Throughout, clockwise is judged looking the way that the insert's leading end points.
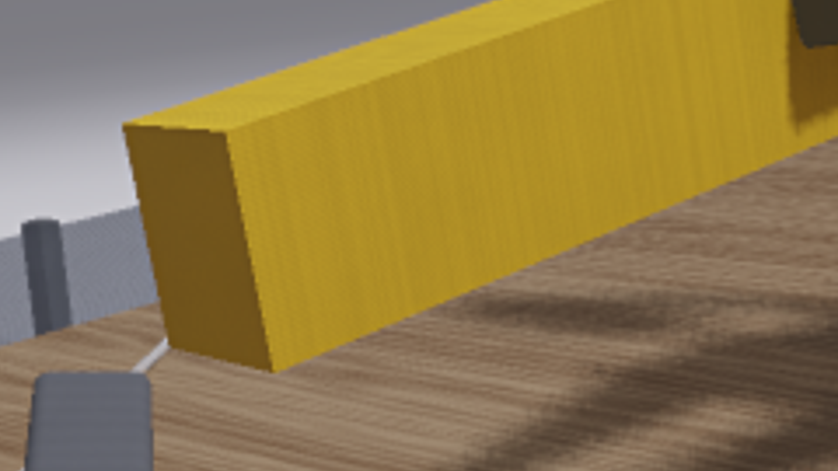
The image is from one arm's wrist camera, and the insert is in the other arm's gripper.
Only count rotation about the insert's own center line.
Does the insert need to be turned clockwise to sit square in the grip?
yes
